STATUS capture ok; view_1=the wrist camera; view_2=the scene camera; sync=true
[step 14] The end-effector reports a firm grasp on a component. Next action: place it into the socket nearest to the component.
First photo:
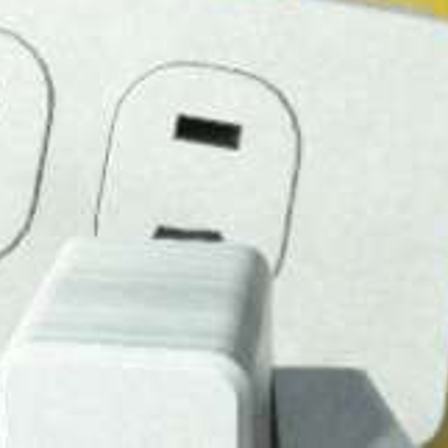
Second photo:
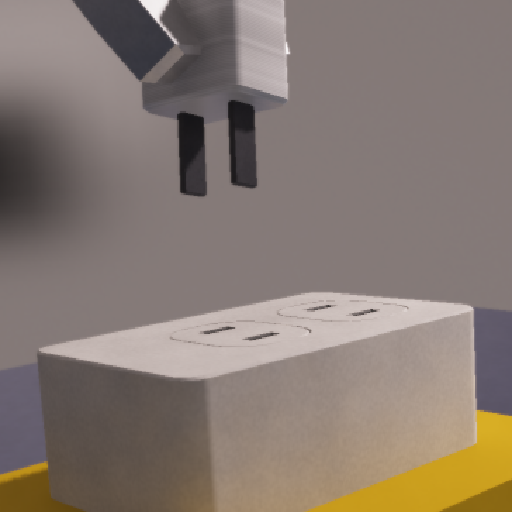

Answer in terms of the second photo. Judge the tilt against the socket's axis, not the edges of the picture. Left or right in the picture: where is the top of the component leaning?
Right
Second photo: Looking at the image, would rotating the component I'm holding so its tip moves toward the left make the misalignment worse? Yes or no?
Yes
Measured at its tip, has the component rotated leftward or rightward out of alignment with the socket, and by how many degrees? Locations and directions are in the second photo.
Leftward, 2°
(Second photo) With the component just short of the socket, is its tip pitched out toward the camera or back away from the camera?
Out toward the camera
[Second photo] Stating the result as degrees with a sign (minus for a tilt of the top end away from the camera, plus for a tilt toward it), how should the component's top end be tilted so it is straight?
+13°
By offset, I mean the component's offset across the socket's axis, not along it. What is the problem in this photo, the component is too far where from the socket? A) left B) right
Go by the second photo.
A
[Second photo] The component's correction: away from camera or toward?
Toward the camera.
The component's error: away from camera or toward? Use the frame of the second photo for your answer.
Away from the camera.
